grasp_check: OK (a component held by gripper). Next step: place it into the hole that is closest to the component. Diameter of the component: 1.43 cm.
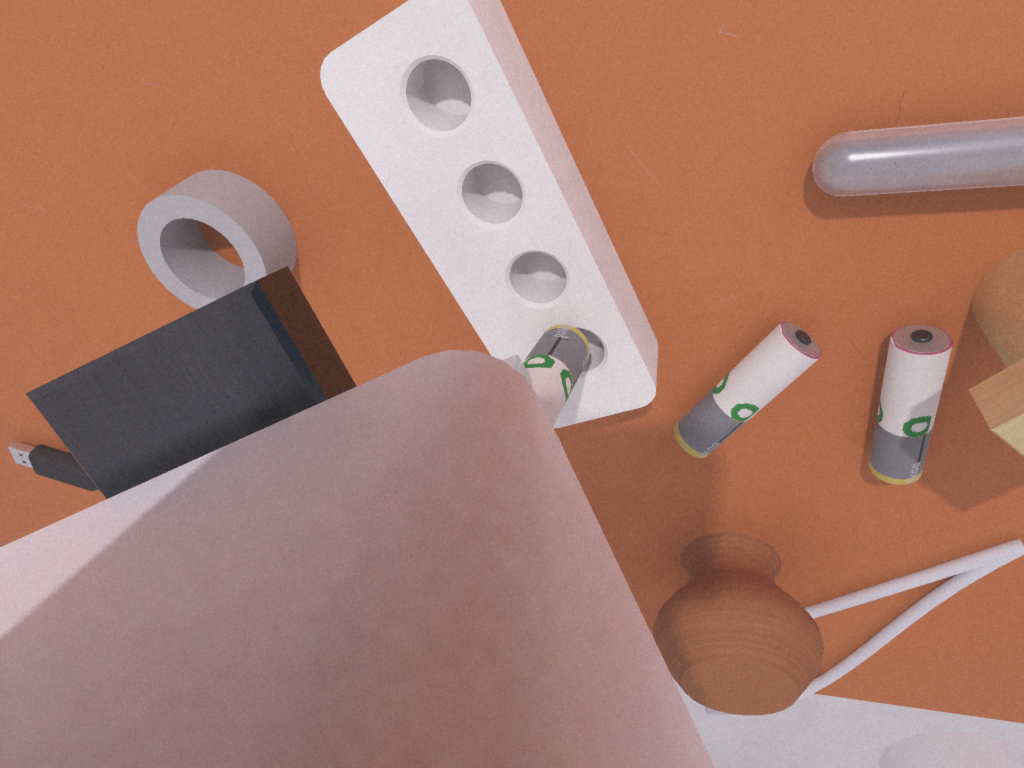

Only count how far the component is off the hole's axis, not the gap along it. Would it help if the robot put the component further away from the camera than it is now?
Yes

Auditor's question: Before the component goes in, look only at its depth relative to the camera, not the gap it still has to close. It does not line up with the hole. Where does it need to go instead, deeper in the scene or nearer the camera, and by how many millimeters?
Deeper in the scene, 3 mm

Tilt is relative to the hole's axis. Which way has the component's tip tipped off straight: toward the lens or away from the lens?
Away from the lens, by 10°.

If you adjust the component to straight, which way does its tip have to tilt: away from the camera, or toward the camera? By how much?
Toward the camera, 10 degrees

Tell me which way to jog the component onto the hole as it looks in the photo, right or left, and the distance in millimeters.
Right, 4 millimeters

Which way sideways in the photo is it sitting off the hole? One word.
left

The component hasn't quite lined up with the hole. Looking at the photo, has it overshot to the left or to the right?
It has overshot to the left.

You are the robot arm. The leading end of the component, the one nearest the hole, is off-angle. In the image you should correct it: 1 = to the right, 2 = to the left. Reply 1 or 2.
2

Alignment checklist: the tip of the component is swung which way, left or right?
right
